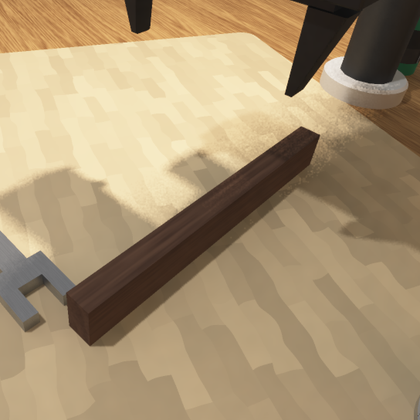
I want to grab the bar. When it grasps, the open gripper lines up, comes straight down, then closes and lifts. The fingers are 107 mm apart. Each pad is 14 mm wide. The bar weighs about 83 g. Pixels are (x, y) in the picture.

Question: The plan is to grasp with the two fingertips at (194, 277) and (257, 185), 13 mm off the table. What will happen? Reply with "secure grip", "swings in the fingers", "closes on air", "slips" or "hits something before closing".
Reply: hits something before closing
